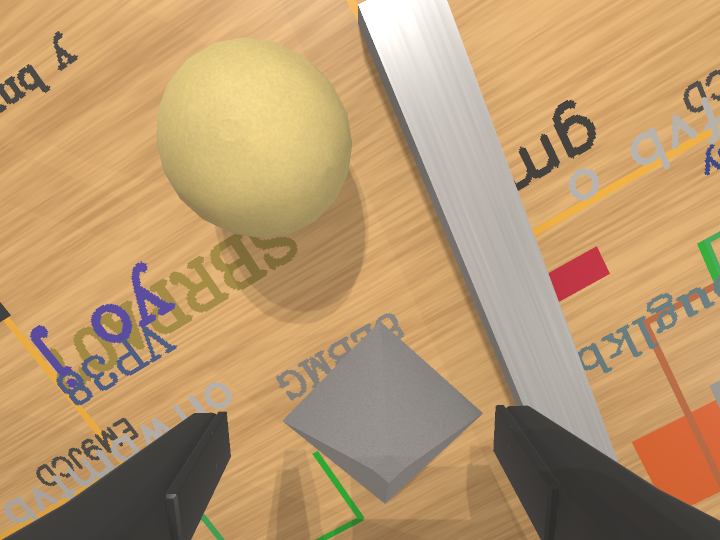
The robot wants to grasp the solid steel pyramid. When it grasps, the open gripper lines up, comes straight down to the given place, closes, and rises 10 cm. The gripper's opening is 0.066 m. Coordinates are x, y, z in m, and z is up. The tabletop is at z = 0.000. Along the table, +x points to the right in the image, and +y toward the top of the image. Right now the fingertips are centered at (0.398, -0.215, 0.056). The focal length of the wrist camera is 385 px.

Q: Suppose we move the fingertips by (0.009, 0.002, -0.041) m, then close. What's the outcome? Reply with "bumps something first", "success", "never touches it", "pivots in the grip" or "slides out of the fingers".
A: never touches it

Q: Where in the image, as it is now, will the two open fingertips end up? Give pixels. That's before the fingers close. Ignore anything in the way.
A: (292, 358) and (479, 354)
